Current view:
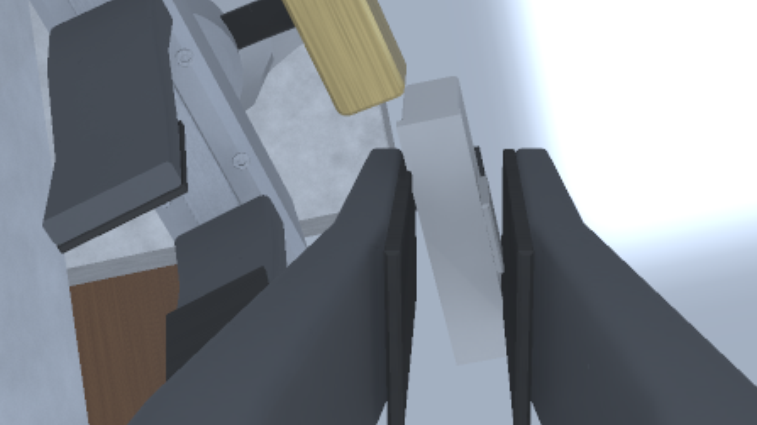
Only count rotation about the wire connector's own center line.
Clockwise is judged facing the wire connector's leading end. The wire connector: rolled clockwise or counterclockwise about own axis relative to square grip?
clockwise
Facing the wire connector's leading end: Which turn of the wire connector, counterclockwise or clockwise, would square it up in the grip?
counterclockwise
